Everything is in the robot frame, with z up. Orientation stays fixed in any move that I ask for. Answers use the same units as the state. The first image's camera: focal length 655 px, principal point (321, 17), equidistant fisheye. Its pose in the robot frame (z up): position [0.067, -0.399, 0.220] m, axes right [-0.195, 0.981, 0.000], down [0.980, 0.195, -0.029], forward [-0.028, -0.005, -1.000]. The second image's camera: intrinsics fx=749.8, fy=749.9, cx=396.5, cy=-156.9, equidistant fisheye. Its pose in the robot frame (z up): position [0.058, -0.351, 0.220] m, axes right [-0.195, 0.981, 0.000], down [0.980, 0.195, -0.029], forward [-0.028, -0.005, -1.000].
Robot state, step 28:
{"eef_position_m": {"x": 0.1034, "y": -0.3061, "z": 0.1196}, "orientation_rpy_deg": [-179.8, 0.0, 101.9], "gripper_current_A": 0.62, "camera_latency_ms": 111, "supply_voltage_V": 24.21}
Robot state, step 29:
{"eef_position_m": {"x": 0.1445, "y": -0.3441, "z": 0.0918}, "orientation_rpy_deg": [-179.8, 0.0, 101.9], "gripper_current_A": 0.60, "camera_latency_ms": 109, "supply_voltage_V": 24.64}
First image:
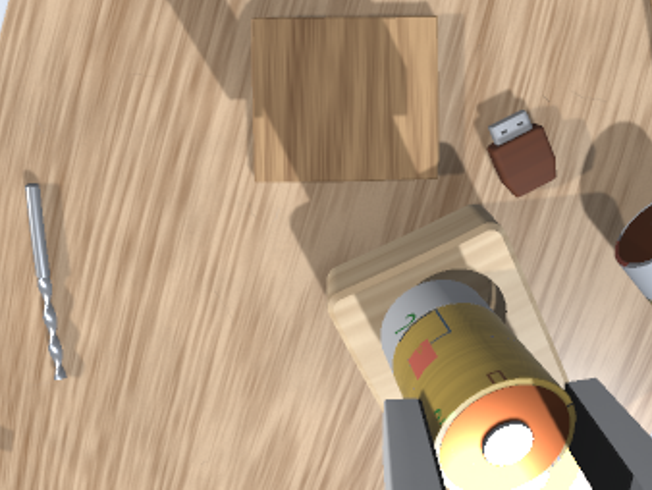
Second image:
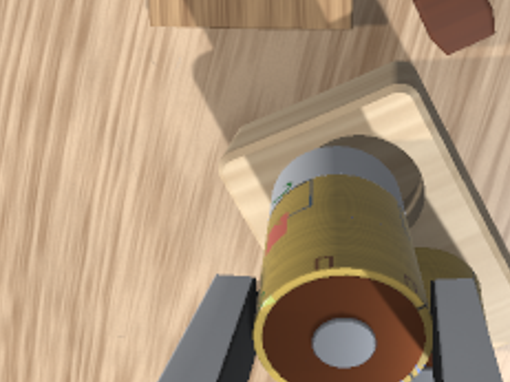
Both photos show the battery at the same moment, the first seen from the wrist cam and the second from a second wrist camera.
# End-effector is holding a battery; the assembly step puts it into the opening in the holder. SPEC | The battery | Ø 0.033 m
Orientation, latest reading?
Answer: [-179.8, 0.0, 101.9]
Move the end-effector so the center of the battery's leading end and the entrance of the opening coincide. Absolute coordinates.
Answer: {"x": 0.1420, "y": -0.3385, "z": 0.0882}
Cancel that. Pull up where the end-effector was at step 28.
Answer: {"x": 0.1034, "y": -0.3061, "z": 0.1196}
